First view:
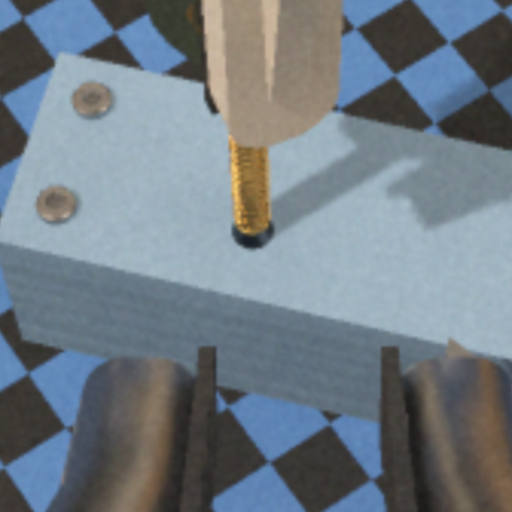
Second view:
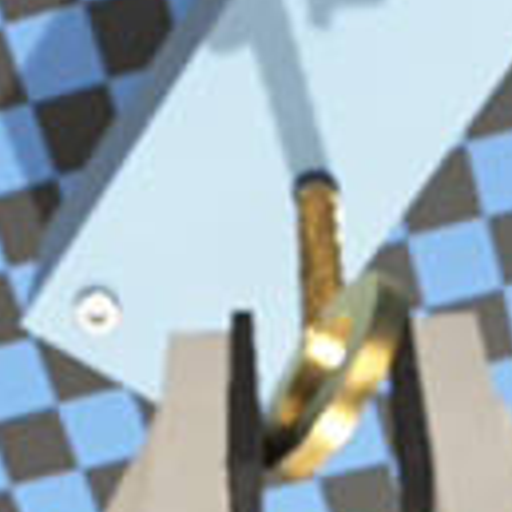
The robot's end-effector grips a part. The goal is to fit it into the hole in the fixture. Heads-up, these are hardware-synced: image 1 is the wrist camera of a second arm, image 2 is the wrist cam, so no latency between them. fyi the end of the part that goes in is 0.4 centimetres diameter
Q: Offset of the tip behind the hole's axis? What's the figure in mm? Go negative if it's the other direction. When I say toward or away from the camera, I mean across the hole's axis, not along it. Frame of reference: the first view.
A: 0.0
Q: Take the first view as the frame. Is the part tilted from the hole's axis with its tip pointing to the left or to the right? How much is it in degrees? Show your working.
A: Tip at (252, 218)
10 mm back along its center line: (250, 171)
If it were straight, that would be at (250, 171)
The difference has a component of 0.0 px to the left
At about 9.81 px/mm, that's 0.0 / 9.81 = 0.0 mm
Its tail end leans asin(0.0 / 10) = 0° that way
=> 0 deg
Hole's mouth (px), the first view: (252, 230)
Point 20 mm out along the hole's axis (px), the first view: (248, 133)
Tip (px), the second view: (316, 201)
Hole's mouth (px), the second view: (315, 191)
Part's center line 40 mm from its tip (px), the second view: (328, 389)
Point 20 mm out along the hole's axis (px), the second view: (320, 274)
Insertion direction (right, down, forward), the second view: [0.03, -0.47, 0.88]
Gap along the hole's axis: 2.5 mm
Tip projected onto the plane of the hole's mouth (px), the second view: (315, 191)
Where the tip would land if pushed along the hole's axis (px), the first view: (252, 230)
